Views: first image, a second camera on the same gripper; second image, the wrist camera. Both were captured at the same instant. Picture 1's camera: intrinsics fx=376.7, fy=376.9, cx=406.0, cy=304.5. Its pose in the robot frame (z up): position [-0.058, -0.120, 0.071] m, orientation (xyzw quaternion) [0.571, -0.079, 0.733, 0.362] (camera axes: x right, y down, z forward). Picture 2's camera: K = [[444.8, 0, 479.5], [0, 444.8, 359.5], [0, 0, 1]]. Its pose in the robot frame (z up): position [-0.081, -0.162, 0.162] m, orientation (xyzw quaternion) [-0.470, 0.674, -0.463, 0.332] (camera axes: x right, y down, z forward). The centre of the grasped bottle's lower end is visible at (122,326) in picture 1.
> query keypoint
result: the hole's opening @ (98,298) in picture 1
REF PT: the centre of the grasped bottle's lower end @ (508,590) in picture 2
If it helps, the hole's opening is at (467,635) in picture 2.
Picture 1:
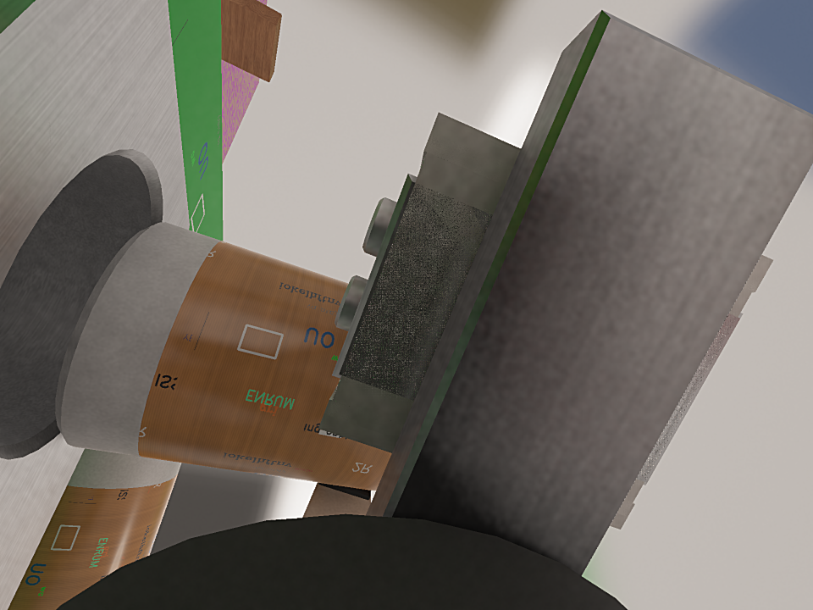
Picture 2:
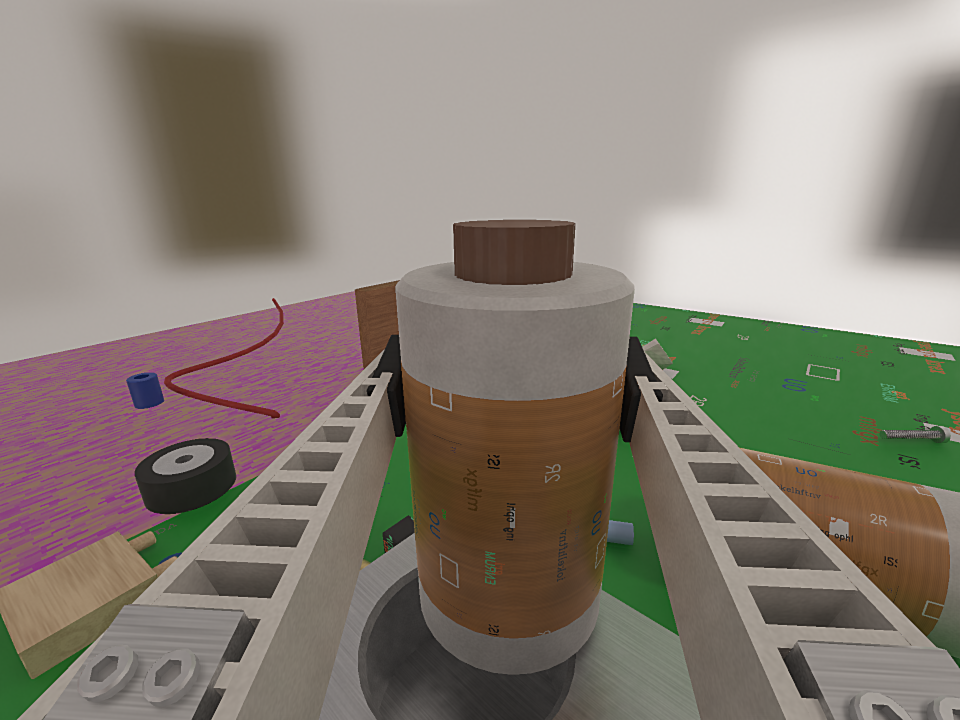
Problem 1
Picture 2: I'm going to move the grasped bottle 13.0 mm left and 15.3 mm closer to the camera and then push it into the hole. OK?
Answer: Yes. It's already straight, so go ahead.
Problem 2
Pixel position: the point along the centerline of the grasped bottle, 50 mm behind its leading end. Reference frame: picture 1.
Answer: (313,373)
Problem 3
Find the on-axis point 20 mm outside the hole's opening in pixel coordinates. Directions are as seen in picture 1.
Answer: (200,325)
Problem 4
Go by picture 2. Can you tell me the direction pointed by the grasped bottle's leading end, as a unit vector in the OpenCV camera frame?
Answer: [0.01, 0.94, 0.35]
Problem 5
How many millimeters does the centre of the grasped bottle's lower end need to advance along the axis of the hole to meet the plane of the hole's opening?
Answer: 0.9 mm
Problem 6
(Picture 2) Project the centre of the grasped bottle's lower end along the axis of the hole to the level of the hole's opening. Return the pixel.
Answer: (508,592)
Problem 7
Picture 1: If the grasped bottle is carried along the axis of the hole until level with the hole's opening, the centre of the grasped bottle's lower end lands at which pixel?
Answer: (118,325)
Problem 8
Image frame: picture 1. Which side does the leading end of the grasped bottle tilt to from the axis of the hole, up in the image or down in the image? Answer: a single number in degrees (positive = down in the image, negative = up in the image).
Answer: 0
